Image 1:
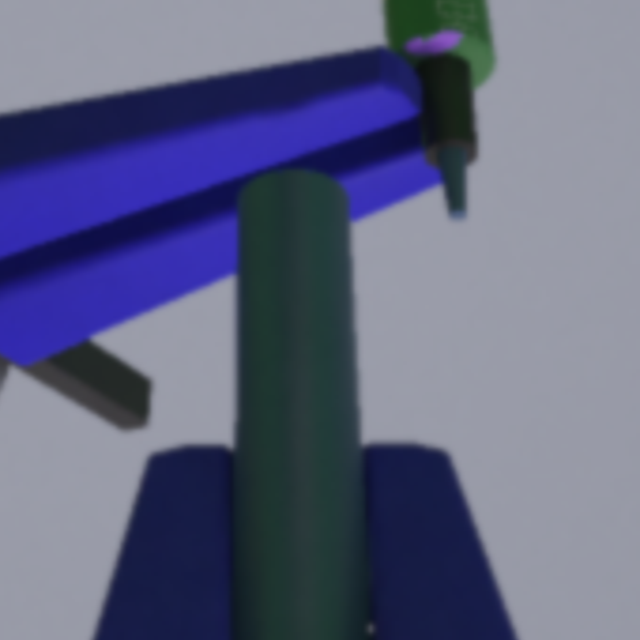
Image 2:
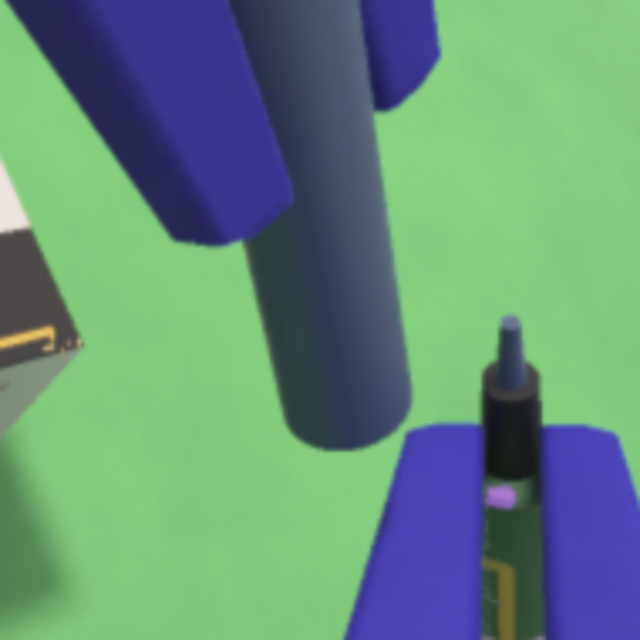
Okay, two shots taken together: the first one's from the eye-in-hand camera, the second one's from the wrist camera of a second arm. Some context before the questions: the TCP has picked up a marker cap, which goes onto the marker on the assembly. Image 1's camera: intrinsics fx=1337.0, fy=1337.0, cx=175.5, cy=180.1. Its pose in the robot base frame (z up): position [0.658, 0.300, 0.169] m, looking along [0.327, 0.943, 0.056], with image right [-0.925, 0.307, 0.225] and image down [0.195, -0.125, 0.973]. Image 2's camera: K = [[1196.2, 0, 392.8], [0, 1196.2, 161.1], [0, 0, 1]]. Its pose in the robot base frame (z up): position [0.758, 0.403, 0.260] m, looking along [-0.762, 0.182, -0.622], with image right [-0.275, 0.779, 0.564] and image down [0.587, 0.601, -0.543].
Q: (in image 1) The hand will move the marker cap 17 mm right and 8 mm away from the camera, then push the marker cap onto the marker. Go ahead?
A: No. Tilt the marker cap's rear end 3 degrees away from the camera, pivoting on its leading end. Then make that move, and slide it straight on.
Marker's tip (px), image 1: [458, 215]
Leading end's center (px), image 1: [293, 201]
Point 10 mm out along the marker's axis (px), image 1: [467, 298]
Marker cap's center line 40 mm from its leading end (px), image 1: [300, 586]
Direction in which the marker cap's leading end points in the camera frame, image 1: [0.04, -0.80, 0.60]
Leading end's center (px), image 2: [348, 402]
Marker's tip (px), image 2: [510, 322]
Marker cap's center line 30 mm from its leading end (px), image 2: [294, 117]
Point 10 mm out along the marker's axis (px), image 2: [509, 241]
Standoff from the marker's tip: 2 mm
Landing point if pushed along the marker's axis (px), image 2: [349, 416]
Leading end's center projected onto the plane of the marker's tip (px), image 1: [292, 186]
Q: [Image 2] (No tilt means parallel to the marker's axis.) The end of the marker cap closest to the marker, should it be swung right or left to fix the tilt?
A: It should be swung left.
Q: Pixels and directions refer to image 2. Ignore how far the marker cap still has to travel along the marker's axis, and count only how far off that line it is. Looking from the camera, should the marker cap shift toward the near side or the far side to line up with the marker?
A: Far side
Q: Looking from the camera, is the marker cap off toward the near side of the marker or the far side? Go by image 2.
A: Near side
